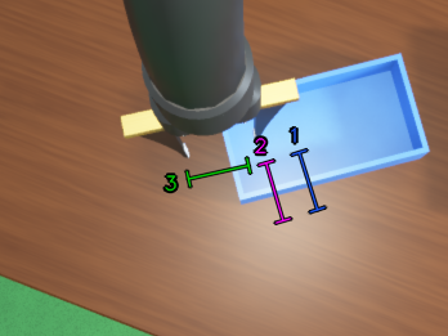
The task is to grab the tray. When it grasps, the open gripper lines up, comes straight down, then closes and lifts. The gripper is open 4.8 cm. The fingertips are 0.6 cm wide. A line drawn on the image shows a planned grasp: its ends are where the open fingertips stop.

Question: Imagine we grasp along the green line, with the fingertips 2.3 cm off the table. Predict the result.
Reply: It's held firmly, and lifts cleanly.
